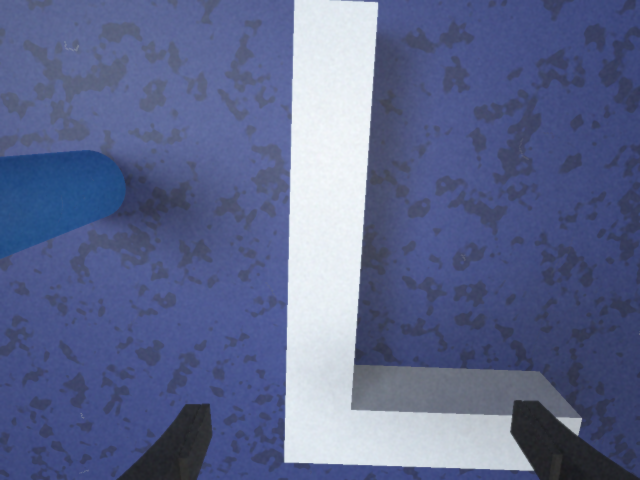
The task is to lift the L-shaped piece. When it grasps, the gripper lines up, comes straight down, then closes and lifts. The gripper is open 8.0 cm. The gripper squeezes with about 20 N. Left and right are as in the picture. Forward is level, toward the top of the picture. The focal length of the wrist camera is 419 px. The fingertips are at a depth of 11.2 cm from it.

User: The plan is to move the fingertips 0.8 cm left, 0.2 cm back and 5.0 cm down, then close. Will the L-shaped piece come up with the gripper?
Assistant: Yes.

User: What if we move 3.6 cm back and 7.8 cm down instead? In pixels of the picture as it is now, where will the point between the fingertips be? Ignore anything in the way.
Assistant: (343, 373)
